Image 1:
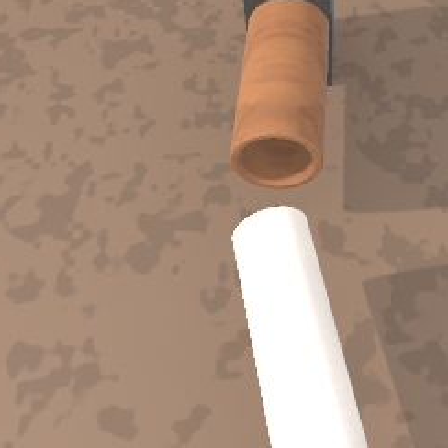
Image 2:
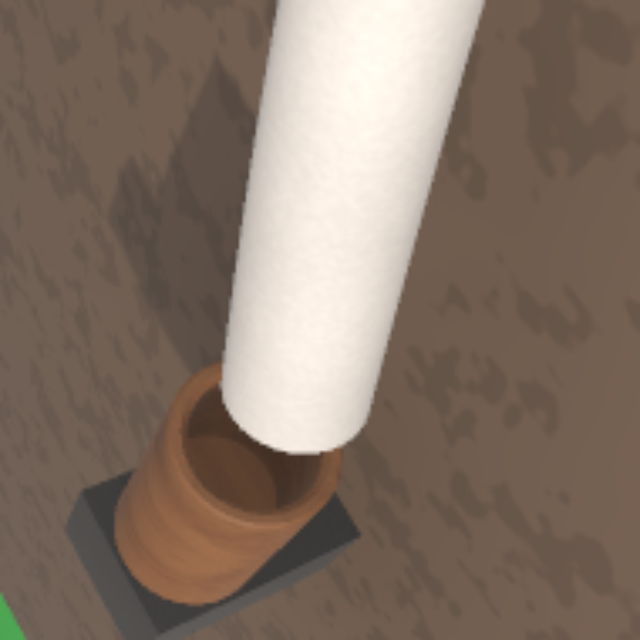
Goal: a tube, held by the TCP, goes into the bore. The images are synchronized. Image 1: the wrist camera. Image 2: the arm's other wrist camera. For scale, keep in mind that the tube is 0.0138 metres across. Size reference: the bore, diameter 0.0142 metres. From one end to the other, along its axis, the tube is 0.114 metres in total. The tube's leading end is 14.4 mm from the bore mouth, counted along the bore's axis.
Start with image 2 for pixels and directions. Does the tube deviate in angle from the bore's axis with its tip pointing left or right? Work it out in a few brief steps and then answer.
Tip at (296, 390)
30 mm back along its center line: (342, 162)
If it were straight, that would be at (406, 246)
The difference has a component of 76.8 px left
At about 13.18 px/mm, that's 76.8 / 13.18 = 5.8 mm
Its back end leans asin(5.8 / 30) = 11° that way, so its tip points right
So: Right
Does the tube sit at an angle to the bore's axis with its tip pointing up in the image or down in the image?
Down
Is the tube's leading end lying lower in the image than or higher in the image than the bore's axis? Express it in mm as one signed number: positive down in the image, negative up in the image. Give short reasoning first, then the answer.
Tip at (296, 390), bore at (257, 440)
Gap along the axis ≈ 14.4 mm
Pushed straight in, it lands at (258, 440)
Its miss has a component of 0.7 px up in the image
Scale that way ≈ 9.06 px/mm
Offset = 0.7 / 9.06 = 0.1 mm
So: -0.1
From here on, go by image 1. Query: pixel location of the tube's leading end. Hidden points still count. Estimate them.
(270, 230)
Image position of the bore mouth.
(276, 162)
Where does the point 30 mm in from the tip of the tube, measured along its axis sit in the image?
(308, 398)
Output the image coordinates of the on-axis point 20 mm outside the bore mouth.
(267, 258)
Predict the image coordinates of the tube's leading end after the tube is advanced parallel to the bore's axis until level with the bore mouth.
(276, 163)
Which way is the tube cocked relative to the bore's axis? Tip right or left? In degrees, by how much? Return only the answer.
Left, 16 degrees
